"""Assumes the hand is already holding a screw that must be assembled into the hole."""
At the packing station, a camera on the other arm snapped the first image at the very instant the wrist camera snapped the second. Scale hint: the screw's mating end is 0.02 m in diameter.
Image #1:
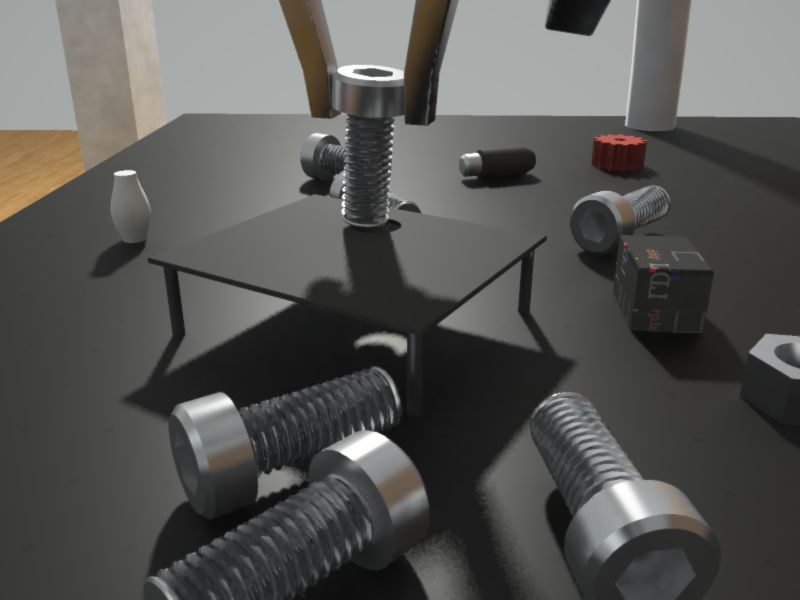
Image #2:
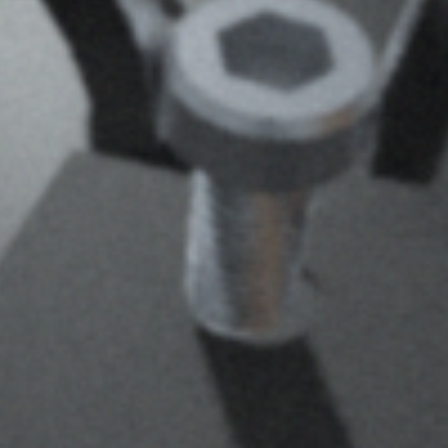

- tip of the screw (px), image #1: (365, 219)
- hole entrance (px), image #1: (376, 225)
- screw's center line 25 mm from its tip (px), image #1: (368, 163)
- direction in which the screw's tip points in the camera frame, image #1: [-0.07, 0.88, 0.47]
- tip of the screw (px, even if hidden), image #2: (239, 295)
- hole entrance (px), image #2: (264, 297)
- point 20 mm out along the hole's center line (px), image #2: (265, 227)
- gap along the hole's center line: 2.7 mm
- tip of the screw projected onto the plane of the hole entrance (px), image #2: (239, 304)
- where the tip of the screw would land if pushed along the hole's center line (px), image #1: (365, 225)

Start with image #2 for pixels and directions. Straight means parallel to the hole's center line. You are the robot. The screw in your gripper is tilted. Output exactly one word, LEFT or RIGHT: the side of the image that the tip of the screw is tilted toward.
LEFT

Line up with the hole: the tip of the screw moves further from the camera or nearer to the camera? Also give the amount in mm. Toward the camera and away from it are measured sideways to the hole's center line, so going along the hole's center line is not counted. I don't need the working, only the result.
further, 1.6 mm

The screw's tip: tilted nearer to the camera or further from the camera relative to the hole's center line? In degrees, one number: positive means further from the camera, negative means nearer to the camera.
4

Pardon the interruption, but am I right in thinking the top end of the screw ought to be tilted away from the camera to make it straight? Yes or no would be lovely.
Yes
